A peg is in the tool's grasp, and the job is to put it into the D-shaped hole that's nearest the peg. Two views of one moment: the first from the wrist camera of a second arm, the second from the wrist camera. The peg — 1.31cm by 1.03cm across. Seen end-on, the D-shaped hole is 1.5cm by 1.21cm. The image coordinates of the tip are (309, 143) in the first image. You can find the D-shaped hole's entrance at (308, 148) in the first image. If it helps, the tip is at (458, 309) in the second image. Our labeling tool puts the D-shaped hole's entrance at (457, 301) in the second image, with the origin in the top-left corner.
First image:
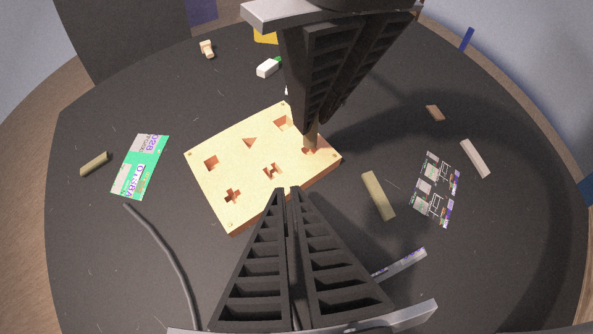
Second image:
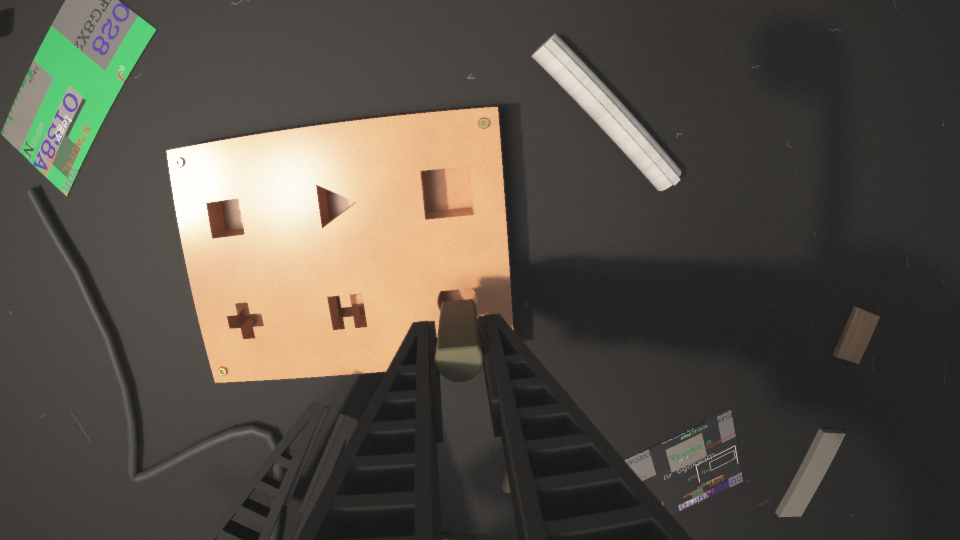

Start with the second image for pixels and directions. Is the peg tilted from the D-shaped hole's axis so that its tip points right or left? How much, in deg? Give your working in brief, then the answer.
Tip at (458, 309)
50 mm back along its center line: (459, 358)
If it were straight, that would be at (465, 371)
The difference has a component of 5.1 px left
At about 3.62 px/mm, that's 5.1 / 3.62 = 1.4 mm
Its back end leans asin(1.4 / 50) = 2° that way, so its tip points right
Answer: Right, 2 degrees

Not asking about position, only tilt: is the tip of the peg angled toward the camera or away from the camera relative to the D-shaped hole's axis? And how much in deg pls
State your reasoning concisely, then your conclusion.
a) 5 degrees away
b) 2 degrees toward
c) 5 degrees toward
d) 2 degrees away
Tip at (458, 309)
50 mm back along its center line: (459, 358)
If it were straight, that would be at (465, 371)
The difference has a component of 13.6 px toward the camera
At about 3.23 px/mm, that's 13.6 / 3.23 = 4.2 mm
Its back end leans asin(4.2 / 50) = 5° that way, so its tip points away from the camera
Answer: a

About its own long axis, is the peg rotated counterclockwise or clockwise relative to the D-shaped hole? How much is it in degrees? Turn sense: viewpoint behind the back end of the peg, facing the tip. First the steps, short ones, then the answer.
Across its tip, its midline runs from (442, 311) to (474, 308)
Matched to the D-shaped hole, that would run from (442, 311) to (474, 308)
So it's rolled about 0°
Answer: 0 degrees
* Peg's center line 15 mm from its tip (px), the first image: (310, 133)
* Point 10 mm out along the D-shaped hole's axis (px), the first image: (309, 142)
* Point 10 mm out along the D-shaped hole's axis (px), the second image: (458, 310)
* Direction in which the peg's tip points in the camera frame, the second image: [-0.04, -0.20, 0.98]
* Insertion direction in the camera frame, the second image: [-0.08, -0.28, 0.96]
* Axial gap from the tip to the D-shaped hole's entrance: 8.1 mm
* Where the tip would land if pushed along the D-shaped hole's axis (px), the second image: (457, 302)
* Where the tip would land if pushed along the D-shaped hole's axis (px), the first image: (309, 148)

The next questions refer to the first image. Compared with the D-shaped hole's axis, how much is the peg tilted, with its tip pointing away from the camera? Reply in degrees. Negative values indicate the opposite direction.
-2

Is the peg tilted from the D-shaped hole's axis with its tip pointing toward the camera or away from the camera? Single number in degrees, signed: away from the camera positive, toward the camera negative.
-2
